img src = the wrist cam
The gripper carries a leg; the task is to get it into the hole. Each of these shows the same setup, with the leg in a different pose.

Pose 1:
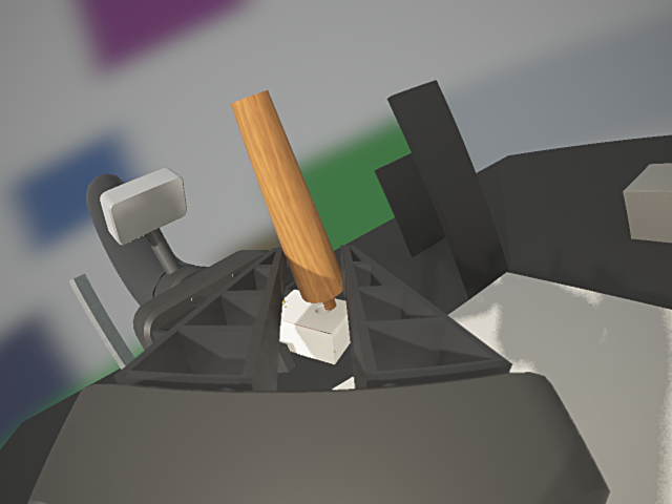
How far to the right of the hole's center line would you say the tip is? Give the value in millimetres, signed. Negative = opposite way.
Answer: 3.8

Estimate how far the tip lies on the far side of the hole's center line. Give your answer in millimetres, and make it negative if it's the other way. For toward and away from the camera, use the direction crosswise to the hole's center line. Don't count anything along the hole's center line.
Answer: 0.3

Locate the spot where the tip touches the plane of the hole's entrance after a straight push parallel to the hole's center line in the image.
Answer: [331, 308]

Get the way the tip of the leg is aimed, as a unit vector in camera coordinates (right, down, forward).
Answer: [0.31, 0.85, 0.44]

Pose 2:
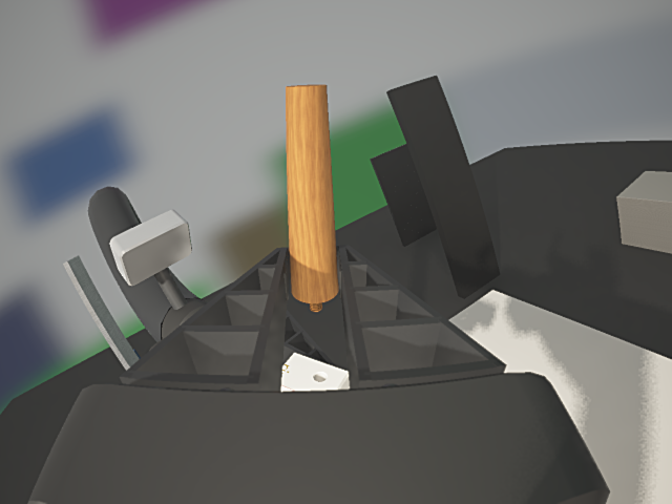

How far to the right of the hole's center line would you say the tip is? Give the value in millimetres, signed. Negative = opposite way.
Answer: 0.0

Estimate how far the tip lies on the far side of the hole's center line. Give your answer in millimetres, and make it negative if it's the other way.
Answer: 0.0

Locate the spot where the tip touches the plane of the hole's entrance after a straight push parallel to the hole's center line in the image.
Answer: [320, 376]

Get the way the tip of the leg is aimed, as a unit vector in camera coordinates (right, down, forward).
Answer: [0.01, 0.88, 0.48]
